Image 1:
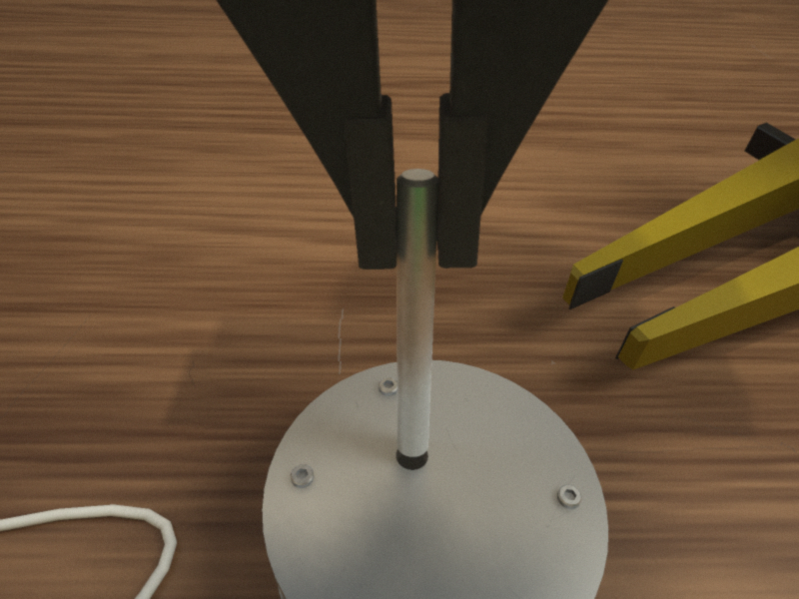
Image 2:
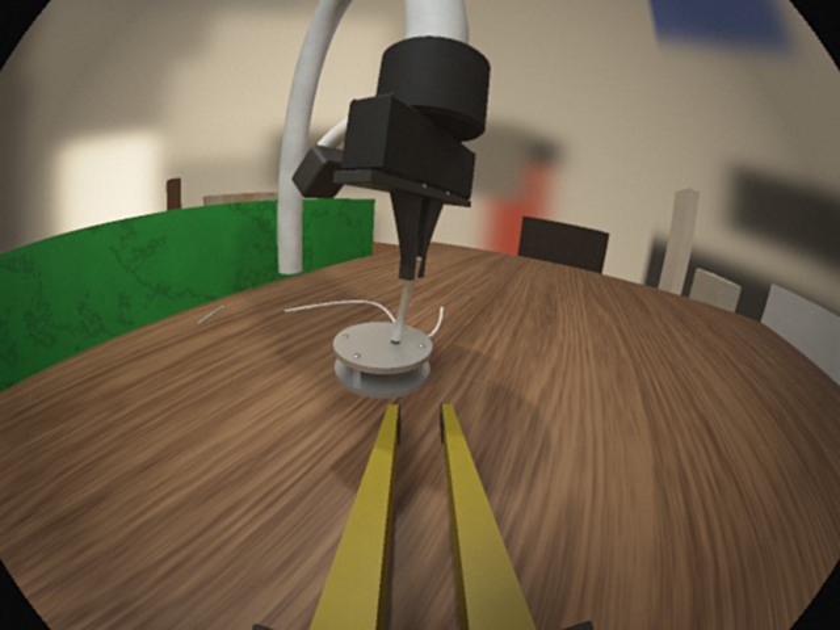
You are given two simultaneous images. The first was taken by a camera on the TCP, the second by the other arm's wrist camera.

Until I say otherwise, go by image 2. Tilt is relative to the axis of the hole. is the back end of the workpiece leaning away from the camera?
no

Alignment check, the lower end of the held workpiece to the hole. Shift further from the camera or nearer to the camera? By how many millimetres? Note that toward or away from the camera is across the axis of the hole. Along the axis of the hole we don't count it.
0 mm

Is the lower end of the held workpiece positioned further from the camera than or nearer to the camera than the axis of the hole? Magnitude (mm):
0 mm
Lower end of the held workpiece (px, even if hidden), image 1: x=412, y=447
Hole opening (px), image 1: x=412, y=455
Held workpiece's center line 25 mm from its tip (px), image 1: x=414, y=359
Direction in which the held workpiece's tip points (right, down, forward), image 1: [0.00, 0.84, 0.54]
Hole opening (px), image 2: x=395, y=342
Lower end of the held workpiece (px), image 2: x=396, y=339
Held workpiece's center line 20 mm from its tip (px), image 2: x=402, y=315
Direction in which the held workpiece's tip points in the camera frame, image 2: [-0.24, 0.88, 0.41]
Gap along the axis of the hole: 2 mm
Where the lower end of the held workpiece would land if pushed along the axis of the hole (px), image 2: x=396, y=342
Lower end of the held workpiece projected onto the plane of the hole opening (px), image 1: x=412, y=452

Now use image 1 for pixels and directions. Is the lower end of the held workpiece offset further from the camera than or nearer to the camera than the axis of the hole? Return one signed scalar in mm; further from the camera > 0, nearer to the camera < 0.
1

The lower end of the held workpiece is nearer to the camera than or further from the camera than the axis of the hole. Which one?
Further

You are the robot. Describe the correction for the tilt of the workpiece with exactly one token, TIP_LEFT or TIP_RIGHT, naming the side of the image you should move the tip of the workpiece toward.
TIP_LEFT

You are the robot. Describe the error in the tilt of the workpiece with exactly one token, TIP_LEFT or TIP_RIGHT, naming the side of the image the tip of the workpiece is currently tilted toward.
TIP_RIGHT
